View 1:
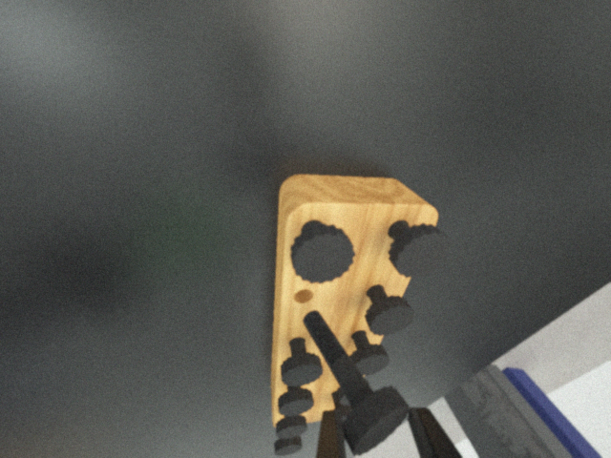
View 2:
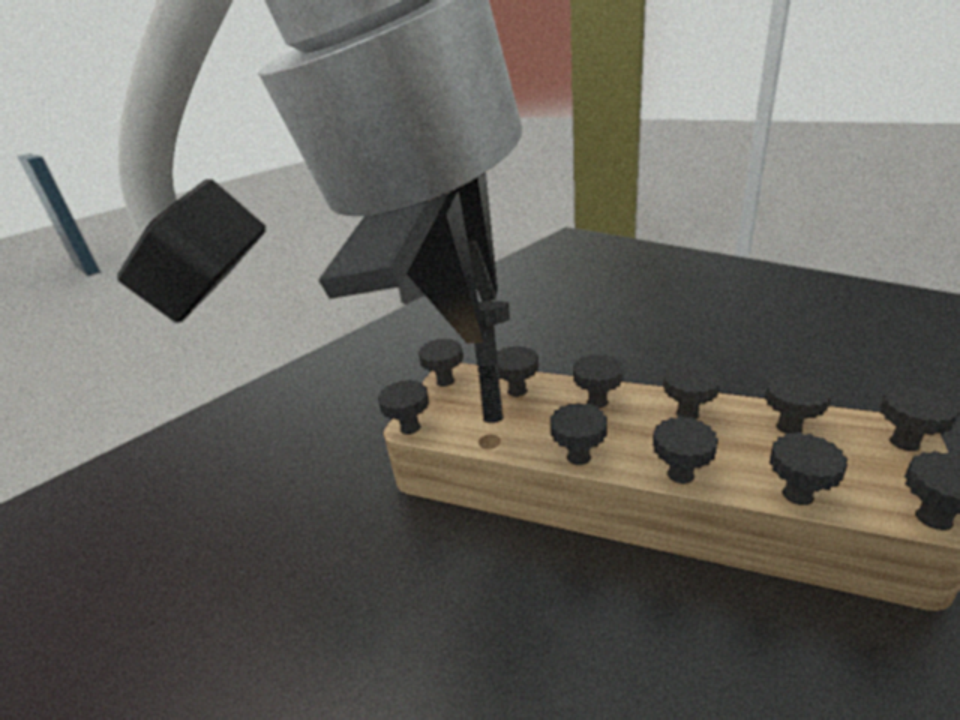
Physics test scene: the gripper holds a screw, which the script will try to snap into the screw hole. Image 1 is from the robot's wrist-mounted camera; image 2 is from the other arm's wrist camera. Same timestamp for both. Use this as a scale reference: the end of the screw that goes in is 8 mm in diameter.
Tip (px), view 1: (311, 317)
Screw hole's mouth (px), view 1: (303, 296)
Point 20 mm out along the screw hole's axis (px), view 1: (313, 338)
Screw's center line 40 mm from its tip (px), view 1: (376, 421)
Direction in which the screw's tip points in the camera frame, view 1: [-0.45, -0.45, 0.77]
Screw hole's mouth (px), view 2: (489, 441)
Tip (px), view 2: (493, 419)
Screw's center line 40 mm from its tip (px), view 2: (481, 312)
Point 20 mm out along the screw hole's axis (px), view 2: (483, 398)
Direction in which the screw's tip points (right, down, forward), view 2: [0.11, 0.96, 0.26]
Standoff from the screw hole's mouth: 9.4 mm
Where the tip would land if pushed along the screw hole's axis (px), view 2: (495, 439)
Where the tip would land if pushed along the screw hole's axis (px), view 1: (306, 299)
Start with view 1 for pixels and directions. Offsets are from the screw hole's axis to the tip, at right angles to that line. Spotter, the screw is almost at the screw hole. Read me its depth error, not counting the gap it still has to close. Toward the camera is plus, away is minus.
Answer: -2.3 mm
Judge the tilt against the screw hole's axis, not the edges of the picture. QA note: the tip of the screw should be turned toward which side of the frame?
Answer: Right
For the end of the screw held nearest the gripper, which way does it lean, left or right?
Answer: right
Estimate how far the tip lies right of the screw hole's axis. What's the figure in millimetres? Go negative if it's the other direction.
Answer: 1.1
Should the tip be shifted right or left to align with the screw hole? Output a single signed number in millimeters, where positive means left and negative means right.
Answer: 1.1
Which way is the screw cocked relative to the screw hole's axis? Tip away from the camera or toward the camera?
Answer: Away
